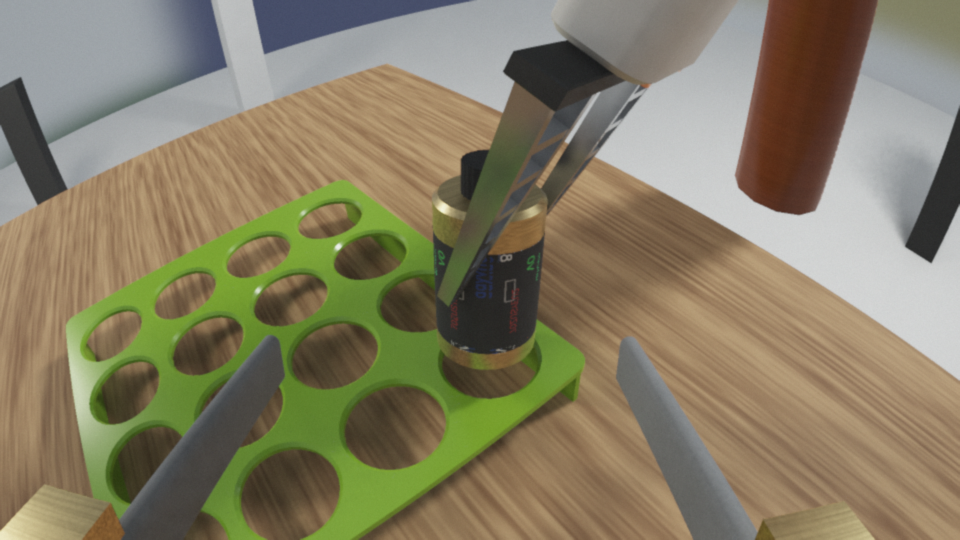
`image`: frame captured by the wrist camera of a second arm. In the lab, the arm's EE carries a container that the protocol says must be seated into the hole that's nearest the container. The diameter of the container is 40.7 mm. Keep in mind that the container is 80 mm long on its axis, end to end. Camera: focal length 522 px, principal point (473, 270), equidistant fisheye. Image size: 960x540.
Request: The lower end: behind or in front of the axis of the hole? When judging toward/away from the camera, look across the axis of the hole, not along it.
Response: behind
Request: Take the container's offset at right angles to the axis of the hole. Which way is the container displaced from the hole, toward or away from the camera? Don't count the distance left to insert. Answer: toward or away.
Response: away
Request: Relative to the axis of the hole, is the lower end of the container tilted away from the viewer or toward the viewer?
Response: toward
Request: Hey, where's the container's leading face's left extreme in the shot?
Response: (442, 339)
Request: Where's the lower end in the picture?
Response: (485, 339)
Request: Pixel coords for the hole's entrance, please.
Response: (489, 357)
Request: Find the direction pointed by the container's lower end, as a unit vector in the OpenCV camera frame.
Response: [-0.01, 0.84, 0.55]
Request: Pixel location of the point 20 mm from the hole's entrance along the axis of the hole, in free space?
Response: (487, 325)
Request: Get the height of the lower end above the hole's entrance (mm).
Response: 10.7 mm
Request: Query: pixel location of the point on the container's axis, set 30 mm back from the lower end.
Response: (487, 280)
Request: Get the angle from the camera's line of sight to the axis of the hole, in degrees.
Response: 40.2 degrees
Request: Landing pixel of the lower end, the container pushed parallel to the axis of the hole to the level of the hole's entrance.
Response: (486, 356)
